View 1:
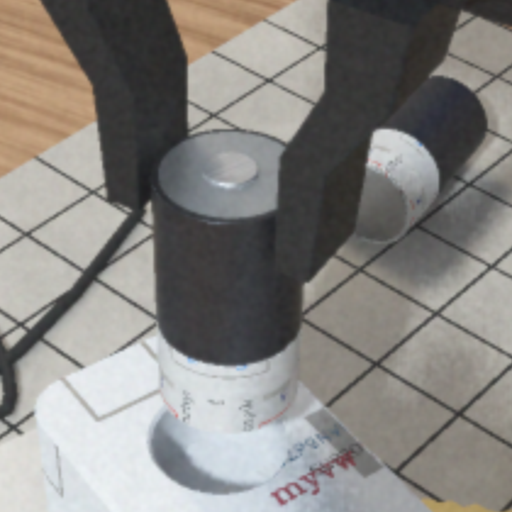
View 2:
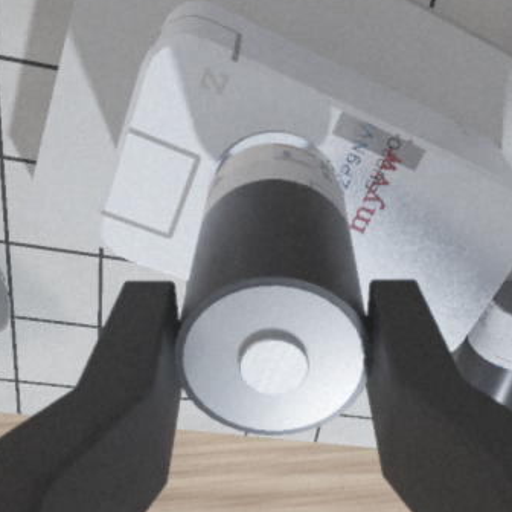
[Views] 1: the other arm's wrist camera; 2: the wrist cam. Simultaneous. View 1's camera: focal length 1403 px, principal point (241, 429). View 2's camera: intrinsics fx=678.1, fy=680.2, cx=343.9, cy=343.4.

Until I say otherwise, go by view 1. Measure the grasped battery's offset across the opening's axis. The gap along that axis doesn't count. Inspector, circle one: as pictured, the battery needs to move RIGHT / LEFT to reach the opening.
Left
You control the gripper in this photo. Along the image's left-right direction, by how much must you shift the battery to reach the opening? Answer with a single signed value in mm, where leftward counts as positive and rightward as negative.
+2 mm
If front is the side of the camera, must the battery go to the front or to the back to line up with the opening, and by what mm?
To the front, 3 mm.
